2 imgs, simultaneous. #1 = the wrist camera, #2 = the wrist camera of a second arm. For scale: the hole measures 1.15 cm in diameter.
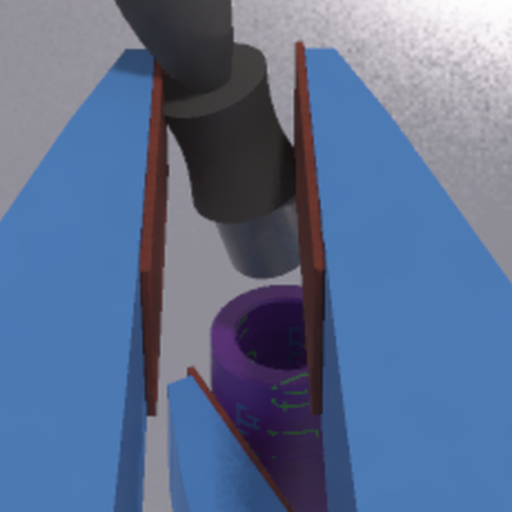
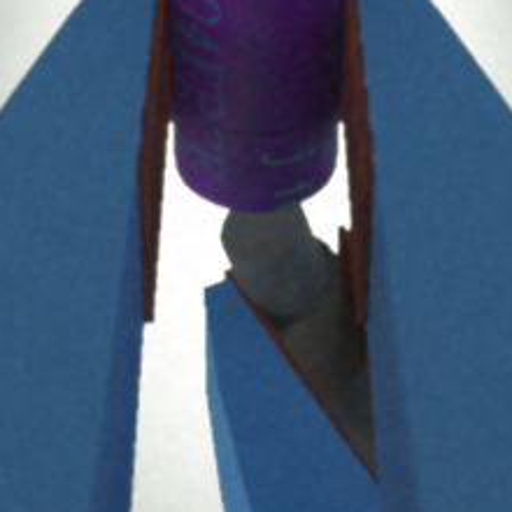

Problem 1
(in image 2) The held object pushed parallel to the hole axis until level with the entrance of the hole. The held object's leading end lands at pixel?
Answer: (261, 146)
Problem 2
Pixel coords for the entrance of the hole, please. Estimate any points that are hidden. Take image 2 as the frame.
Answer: (256, 157)
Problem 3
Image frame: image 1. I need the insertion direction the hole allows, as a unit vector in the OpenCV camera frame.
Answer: [0.02, 0.89, 0.46]
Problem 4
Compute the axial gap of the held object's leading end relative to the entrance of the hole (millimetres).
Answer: 11.1 mm
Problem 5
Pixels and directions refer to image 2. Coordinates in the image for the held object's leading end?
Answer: (261, 224)
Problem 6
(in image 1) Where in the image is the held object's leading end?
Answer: (274, 249)
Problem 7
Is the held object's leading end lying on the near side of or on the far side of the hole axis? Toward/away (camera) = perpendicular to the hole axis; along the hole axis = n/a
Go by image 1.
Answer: Far side
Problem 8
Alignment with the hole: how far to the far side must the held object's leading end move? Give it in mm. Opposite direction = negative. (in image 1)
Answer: -1.2
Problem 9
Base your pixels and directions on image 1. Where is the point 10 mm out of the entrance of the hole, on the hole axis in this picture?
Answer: (286, 263)
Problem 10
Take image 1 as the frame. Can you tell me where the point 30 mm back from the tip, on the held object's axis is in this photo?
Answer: (189, 32)
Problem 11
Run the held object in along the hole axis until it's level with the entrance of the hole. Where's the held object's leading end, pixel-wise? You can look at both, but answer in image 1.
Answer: (273, 325)
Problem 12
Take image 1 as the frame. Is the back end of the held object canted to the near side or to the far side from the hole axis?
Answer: Near side
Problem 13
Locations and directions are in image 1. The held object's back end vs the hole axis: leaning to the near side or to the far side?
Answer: Near side
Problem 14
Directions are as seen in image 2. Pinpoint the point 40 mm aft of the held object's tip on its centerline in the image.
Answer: (347, 426)
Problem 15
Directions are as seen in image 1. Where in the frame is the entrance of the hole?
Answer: (285, 332)
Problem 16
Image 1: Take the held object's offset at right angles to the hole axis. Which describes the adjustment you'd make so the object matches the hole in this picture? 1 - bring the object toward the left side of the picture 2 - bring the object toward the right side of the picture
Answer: 2
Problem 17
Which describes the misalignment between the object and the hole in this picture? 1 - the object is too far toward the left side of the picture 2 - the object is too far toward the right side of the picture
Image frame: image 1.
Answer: 1
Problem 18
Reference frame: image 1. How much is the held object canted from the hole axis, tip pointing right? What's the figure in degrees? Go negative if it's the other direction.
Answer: 17
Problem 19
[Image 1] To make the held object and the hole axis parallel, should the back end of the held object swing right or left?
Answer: Right
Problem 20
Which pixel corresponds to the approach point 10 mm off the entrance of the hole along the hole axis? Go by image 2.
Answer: (256, 228)
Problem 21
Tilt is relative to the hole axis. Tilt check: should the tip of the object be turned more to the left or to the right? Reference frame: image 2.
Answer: right
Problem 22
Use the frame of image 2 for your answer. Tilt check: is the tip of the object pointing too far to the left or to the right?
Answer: left
